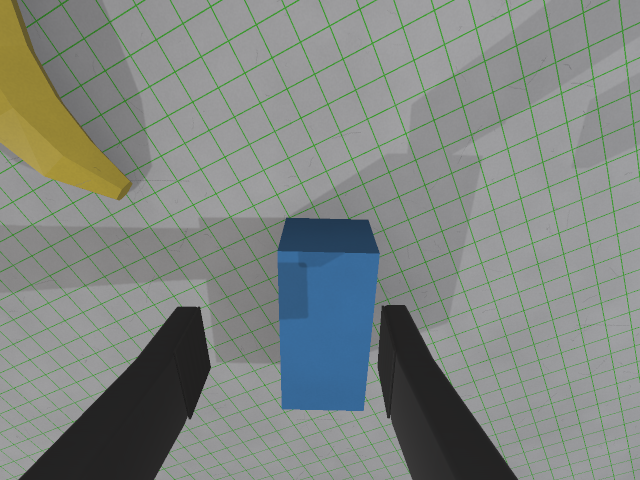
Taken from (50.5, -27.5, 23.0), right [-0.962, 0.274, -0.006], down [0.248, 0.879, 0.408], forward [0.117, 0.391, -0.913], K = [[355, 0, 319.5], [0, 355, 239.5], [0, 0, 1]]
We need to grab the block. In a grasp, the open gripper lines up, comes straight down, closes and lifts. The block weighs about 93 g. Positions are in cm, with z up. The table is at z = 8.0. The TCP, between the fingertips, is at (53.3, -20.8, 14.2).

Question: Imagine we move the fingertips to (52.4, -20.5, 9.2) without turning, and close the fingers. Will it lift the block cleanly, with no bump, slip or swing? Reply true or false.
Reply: true

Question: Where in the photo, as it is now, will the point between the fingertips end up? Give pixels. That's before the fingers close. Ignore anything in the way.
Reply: (324, 263)

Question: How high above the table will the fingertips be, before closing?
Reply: 1.2 cm

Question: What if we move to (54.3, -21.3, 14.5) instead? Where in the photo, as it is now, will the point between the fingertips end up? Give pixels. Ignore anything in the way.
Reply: (254, 337)

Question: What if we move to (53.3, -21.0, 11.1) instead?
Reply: (296, 280)

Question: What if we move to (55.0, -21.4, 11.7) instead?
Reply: (250, 291)

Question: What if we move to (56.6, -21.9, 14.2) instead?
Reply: (182, 332)

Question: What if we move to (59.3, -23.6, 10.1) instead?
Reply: (139, 249)

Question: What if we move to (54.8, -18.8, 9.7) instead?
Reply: (283, 312)
